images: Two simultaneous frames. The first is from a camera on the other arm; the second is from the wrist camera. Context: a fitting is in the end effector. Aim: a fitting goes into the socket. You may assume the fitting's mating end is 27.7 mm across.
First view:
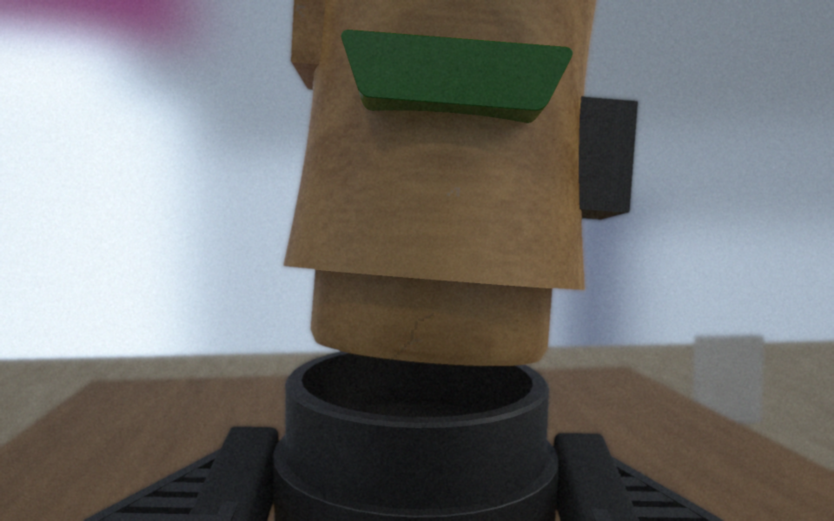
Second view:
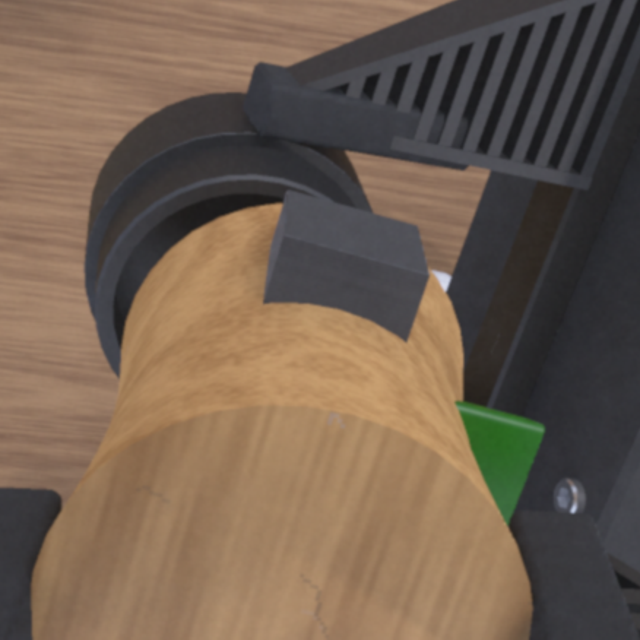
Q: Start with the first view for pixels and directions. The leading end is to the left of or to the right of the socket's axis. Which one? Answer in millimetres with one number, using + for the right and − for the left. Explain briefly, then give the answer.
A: Leading end at (427, 348), socket at (417, 376)
Gap along the axis ≈ 5.0 mm
Pushed straight in, it lands at (426, 389)
Its miss has a component of 9.9 px to the right
Scale that way ≈ 8.23 px/mm
Offset = 9.9 / 8.23 = 1.2 mm
Final answer: 1.2
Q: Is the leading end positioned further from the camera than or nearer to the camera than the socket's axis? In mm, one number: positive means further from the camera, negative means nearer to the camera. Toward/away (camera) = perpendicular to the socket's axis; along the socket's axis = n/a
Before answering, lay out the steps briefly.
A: The first view: leading end at (427, 348), socket at (417, 376)
The second view: leading end at (293, 332), socket at (242, 311)
Let g be the gap along the axis, d the offset away from the first view's camera, and s the offset to the right in the first view
s ≈ 1.2 mm
In the first view it looks 3.3 mm out along the axis: 0.96 g + 0.29 d = 3.3
In the second view it looks 5.1 mm across the axis (right is positive): -0.92 d + 0.4 s = 5.1
Solving: g = 5.0 mm, d = -5.0 mm
Final answer: -5.0
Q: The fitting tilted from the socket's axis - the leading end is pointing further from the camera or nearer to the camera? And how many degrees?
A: nearer, 9°
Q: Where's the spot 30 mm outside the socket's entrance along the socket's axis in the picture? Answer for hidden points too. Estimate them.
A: (421, 133)
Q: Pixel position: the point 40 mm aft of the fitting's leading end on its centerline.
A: (454, 9)
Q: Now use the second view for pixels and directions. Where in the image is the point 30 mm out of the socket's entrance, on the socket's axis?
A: (267, 470)
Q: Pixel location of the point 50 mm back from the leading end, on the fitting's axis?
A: (280, 623)
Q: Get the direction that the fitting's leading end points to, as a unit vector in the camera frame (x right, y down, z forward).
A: [0.01, -0.30, 0.95]
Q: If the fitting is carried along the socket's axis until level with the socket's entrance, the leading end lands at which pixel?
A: (288, 310)
